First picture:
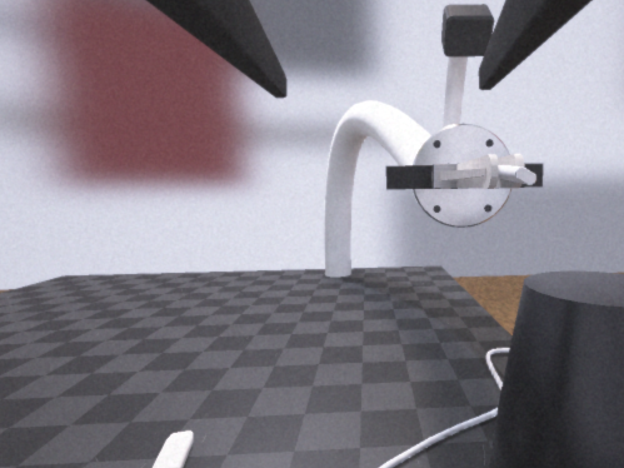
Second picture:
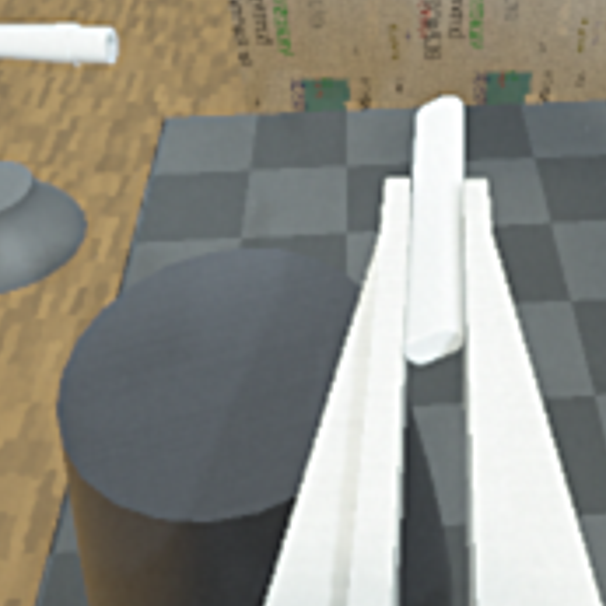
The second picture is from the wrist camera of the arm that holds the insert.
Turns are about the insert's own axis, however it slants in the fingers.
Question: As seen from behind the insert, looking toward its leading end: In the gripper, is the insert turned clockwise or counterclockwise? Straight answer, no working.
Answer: counterclockwise
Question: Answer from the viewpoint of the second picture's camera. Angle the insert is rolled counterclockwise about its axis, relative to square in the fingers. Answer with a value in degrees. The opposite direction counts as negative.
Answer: 31
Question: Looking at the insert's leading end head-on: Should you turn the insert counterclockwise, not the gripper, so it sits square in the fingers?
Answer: yes
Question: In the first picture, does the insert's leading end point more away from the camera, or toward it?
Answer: toward
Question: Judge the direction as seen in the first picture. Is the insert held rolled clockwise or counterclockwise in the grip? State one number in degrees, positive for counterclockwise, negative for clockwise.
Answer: -31
